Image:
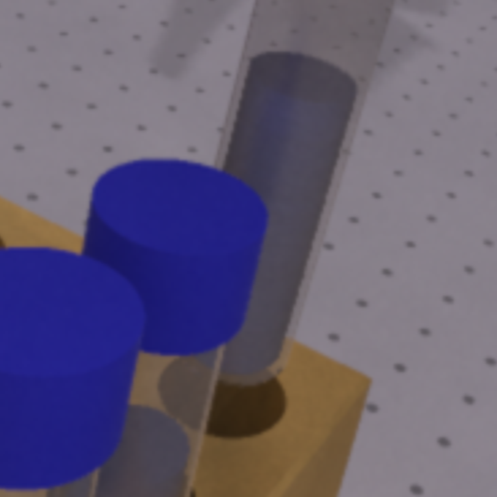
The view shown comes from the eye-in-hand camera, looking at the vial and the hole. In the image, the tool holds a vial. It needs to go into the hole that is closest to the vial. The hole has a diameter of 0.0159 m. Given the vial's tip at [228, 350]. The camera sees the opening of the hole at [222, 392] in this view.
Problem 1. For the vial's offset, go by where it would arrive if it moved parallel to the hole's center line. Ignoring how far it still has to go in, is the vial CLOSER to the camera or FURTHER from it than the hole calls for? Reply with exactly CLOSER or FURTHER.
CLOSER
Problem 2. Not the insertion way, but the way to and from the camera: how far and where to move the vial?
1.5 mm farther from the camera
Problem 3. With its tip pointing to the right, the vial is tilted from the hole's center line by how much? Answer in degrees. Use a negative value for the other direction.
-2
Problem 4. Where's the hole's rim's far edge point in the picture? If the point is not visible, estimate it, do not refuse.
[231, 352]
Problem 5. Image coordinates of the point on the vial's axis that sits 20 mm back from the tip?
[267, 208]
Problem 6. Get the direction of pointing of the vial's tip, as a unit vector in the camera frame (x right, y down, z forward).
[-0.26, 0.89, 0.38]
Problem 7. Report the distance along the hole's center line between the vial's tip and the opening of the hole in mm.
7.5 mm
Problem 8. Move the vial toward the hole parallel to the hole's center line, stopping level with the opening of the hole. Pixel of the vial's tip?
[217, 399]
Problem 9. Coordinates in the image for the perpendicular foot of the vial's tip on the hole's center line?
[234, 343]
